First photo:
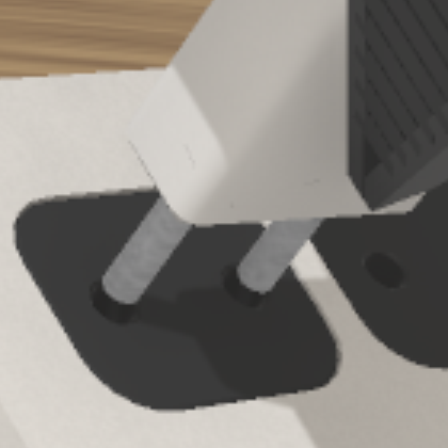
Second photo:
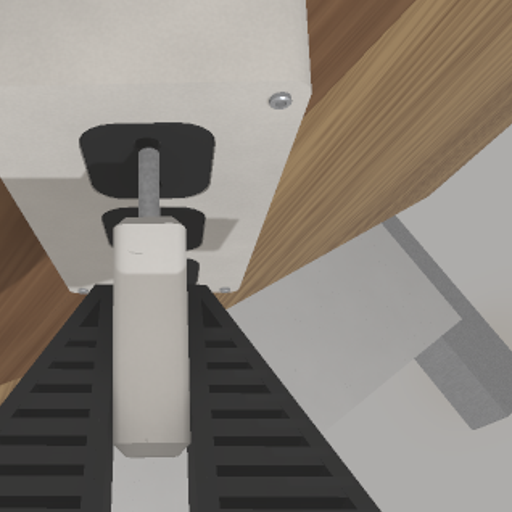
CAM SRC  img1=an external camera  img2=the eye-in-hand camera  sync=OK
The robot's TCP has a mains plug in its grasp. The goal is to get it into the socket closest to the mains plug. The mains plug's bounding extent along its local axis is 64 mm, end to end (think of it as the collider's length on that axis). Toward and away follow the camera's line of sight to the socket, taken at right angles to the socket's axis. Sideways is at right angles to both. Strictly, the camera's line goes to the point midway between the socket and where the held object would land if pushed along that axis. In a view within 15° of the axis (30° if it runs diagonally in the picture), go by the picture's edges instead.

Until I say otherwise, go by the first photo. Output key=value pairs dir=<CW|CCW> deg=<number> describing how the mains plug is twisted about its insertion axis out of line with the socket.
dir=CW deg=2

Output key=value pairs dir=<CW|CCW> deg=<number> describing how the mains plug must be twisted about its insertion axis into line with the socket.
dir=CCW deg=2
